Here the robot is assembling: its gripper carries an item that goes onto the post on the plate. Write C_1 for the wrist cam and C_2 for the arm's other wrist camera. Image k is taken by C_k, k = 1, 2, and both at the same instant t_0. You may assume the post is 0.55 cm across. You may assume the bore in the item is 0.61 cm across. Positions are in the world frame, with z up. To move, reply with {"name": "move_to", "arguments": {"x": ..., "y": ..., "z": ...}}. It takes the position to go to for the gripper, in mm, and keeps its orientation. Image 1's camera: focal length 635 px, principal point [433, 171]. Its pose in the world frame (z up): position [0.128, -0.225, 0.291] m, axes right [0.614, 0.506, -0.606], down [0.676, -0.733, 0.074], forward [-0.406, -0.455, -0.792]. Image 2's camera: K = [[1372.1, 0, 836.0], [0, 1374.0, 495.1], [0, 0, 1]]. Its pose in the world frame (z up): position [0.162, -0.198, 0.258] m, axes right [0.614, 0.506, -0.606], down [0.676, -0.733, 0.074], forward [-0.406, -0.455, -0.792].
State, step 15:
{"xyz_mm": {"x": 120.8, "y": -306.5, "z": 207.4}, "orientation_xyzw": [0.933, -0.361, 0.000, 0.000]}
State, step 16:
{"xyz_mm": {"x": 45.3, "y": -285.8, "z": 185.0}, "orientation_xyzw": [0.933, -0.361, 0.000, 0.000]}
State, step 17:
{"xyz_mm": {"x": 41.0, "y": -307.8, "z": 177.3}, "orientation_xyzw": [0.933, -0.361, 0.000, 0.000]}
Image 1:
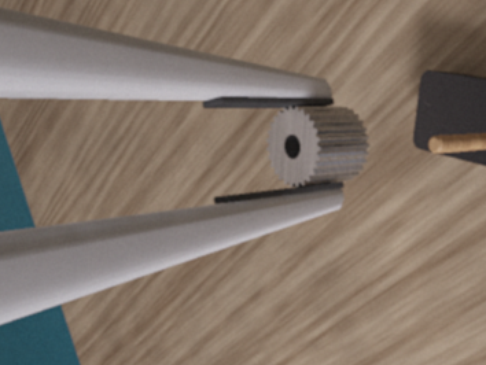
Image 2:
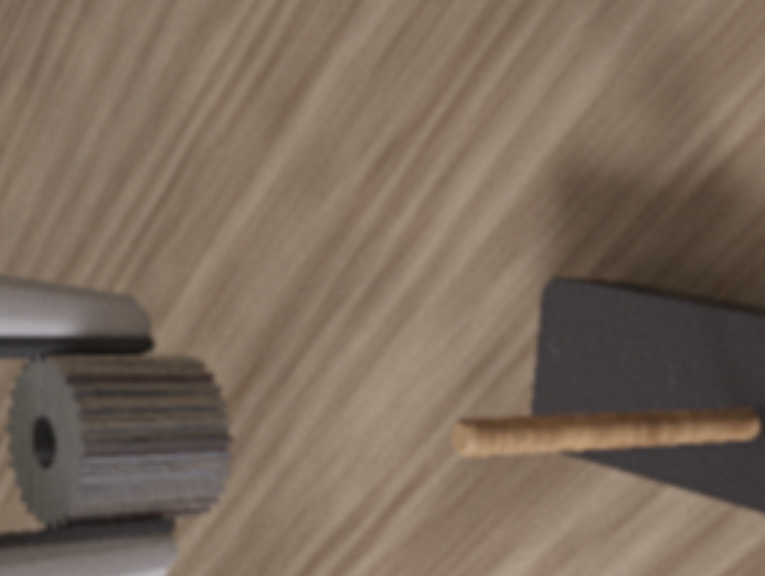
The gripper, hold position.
{"name": "move_to", "arguments": {"x": 41.0, "y": -307.8, "z": 177.3}}
